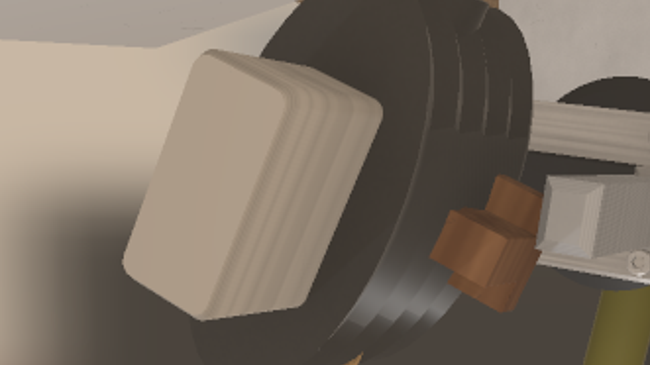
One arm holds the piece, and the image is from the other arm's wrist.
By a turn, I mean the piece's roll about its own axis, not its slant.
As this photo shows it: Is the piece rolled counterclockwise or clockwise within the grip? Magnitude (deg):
clockwise, 17 deg

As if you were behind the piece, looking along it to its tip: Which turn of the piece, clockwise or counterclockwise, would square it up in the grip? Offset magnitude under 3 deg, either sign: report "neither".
clockwise
